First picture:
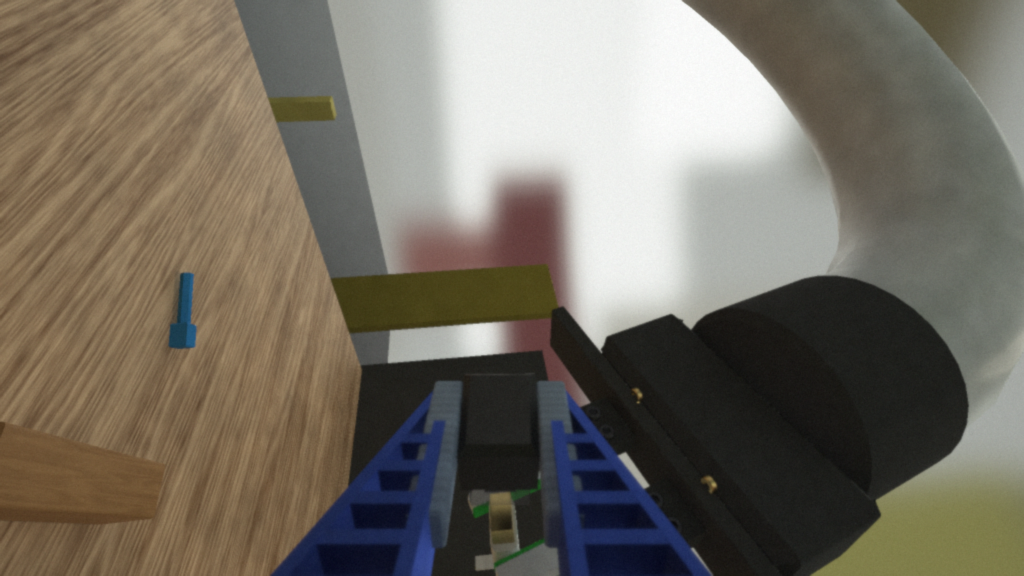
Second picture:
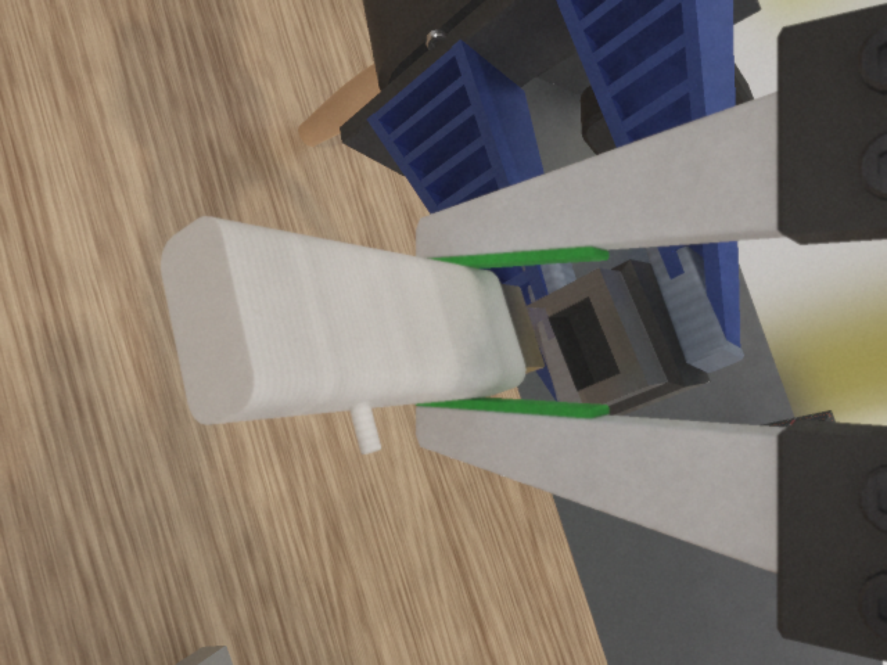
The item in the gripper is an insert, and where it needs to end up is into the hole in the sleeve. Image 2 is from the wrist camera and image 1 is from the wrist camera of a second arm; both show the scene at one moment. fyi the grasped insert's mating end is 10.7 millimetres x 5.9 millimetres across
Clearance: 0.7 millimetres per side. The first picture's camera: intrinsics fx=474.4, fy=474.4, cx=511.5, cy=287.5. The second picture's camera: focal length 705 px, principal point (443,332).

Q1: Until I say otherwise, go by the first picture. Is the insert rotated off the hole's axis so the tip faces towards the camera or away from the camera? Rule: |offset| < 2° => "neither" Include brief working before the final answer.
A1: Tip at (500,511)
20 mm back along its center line: (505,544)
If it were straight, that would be at (501,543)
The difference has a component of 0.7 px towards the camera
At about 3.56 px/mm, that's 0.7 / 3.56 = 0.2 mm
Its tail end leans asin(0.2 / 20) = 1° that way, so its tip points away from the camera
So: neither
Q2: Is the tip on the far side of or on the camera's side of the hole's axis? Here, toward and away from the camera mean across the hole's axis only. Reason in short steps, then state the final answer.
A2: The first picture: tip at (500,511), hole at (500,468)
The second picture: tip at (513,334), hole at (582,344)
Let g be the gap along the axis, d the offset away from the first picture's camera, and s the offset to the right in the first picture
s ≈ -0.1 mm
In the first picture it looks 10.8 mm out along the axis: 0.5 g - 0.87 d = 10.8
In the second picture it looks -1.7 mm across the axis (down is positive): 0.95 d - 0.32 s = -1.7
Solving: g = 18.4 mm, d = -1.8 mm
So: Camera's side
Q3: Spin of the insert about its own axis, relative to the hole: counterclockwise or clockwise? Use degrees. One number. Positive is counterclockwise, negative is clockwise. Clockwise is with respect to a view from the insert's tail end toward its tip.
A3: -4
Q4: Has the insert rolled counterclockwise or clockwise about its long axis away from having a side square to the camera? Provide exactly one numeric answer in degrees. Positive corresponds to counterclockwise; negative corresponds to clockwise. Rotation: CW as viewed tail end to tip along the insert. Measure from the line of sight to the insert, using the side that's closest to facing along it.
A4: 5
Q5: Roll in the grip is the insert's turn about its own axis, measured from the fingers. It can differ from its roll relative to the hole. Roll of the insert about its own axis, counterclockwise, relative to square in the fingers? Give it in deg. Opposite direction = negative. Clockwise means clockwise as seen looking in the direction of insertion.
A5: 20
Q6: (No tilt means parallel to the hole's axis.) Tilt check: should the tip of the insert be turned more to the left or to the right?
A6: right
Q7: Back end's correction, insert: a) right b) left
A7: b
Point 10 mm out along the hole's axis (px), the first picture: (500,488)
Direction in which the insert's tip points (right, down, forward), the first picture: [-0.06, -0.78, -0.63]
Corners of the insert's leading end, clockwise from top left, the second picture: (484,305), (520,289), (544,365), (506,379)
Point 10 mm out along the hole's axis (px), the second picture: (550,345)
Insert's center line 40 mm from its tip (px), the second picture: (278,323)
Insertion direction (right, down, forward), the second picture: [0.60, -0.01, 0.80]
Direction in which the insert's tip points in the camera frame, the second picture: [0.55, 0.02, 0.83]
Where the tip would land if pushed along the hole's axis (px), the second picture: (578,333)
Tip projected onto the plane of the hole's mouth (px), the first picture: (500,475)
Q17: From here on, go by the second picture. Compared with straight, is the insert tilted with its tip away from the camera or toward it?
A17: It's tilted with its tip away from the camera.
